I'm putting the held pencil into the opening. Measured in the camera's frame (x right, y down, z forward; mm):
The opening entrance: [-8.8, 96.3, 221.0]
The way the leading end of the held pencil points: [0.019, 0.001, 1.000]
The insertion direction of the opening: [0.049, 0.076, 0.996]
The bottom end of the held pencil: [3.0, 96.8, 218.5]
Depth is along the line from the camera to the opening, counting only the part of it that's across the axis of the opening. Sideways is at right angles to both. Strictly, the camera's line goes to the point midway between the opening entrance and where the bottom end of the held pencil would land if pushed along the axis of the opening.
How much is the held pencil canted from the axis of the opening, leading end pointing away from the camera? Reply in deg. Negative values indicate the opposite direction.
-3.9

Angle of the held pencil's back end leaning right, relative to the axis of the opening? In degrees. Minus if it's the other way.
+2.4

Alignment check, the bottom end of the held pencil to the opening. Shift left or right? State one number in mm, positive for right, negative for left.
-11.9
